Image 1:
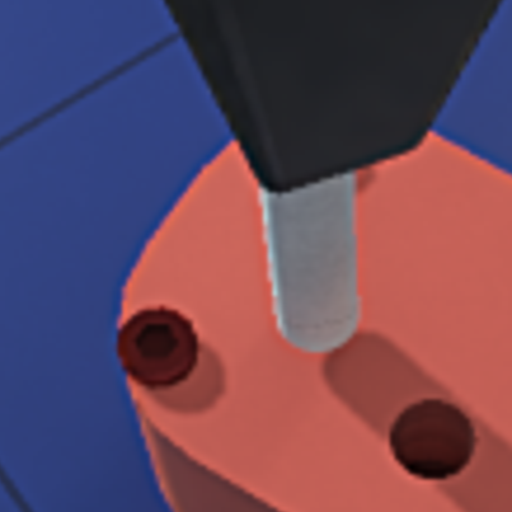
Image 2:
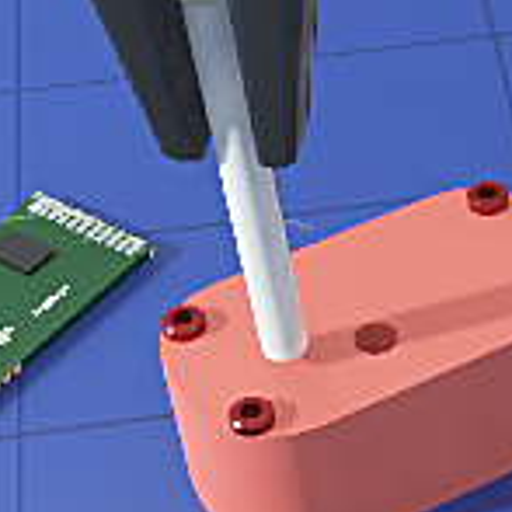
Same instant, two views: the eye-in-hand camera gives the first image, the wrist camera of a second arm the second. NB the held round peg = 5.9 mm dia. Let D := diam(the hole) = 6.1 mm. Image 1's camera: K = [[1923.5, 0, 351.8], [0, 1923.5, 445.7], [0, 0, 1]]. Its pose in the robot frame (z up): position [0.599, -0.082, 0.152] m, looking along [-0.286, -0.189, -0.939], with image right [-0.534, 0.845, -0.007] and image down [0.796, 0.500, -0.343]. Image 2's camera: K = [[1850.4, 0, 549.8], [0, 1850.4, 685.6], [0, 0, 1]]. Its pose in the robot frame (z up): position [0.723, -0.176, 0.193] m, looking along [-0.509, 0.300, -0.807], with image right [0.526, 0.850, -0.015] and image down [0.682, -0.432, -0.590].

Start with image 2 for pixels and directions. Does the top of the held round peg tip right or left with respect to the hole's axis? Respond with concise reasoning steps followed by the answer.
Tip at [285, 344]
30 mm back along its center line: [242, 152]
If it were straight, that would be at [251, 153]
The difference has a component of 8.8 px left
At about 8.69 px/mm, that's 8.8 / 8.69 = 1.0 mm
Its top leans asin(1.0 / 30) = 2° that way, so its tip points right
Answer: Left
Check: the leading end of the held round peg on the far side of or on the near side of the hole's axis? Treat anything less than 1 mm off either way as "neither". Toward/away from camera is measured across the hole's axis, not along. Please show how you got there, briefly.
Image 2: tip at [285, 344], hole at [375, 338]
Image 1: tip at [317, 314], hole at [432, 439]
Let g be the gap along the axis, d the offset away from image 2's camera, and s the offset to the right in image 2
s ≈ -11.8 mm
In image 2 it looks 0.5 mm out along the axis: 0.73 g + 0.68 d + 0.02 s = 0.5
In image 1 it looks -9.0 mm across the axis (right is positive): 0.75 d + 0.66 s = -9.0
Solving: g = 2.5 mm, d = -1.6 mm
Answer: Near side
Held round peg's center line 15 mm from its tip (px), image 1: [309, 212]
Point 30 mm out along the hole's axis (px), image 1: [450, 254]
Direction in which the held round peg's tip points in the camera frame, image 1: [0.02, 0.37, 0.93]
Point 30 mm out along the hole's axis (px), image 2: [352, 149]
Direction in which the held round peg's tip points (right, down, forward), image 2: [0.05, 0.59, 0.80]
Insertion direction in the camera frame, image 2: [0.02, 0.59, 0.81]
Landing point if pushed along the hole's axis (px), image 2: [287, 358]
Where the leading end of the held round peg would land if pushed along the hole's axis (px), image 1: [318, 328]
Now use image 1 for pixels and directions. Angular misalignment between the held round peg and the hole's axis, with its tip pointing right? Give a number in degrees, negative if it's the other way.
1
